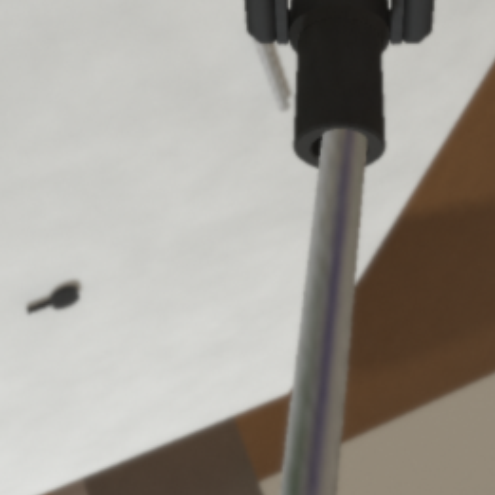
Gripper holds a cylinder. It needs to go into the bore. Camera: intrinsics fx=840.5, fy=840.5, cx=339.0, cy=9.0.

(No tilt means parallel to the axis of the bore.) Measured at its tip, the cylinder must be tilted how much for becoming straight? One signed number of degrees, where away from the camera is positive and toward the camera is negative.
+6°

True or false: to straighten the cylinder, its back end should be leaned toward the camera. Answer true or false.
true

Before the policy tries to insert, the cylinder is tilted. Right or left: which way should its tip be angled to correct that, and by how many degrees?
Left, 6 degrees

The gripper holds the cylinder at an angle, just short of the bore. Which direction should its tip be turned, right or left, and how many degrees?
Left, 6 degrees

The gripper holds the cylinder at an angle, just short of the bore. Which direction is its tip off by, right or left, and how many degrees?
Right, 6 degrees

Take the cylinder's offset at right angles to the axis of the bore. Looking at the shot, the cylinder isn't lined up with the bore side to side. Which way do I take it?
Left

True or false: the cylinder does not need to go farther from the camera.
False

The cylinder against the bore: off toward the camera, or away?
toward the camera
